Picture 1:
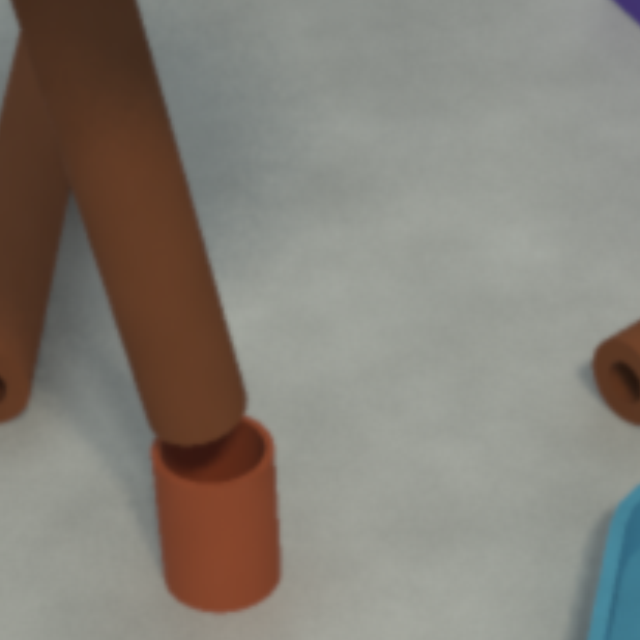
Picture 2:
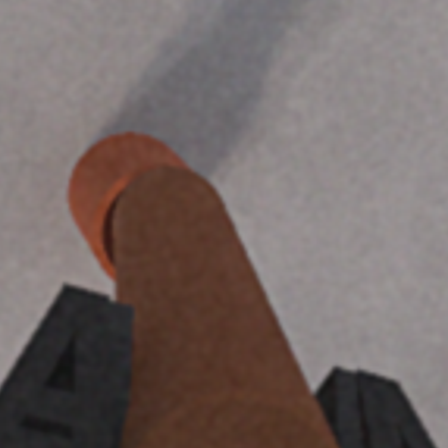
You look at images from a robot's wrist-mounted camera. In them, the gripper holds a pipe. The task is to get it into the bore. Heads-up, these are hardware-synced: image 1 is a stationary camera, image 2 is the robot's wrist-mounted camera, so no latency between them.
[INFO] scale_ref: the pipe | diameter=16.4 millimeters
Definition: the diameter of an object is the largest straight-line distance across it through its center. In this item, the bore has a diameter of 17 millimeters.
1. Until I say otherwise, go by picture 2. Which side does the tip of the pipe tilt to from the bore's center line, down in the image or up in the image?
Down
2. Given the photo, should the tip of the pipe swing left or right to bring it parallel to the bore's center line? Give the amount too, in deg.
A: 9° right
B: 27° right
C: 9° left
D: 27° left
C
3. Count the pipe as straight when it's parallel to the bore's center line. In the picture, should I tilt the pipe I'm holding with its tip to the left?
Yes
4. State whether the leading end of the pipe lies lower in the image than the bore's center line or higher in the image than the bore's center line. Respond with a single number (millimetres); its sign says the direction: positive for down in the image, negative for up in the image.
-2.8
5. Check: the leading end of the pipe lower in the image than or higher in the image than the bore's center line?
Higher
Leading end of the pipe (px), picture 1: (197, 408)
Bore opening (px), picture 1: (212, 449)
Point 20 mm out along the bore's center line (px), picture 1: (204, 346)
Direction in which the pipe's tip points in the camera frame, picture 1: [0.17, 0.57, 0.80]
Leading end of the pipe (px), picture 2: (170, 223)
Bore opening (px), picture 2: (158, 231)
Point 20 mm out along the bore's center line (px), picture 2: (187, 266)
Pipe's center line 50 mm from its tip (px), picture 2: (188, 299)
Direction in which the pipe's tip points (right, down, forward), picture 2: [-0.06, -0.03, 1.00]
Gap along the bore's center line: 6.7 mm
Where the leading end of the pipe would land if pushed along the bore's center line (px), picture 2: (161, 212)
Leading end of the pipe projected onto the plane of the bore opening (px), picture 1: (200, 441)
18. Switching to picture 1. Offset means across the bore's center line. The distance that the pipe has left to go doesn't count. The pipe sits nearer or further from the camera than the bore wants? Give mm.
Further, 2.1 mm.
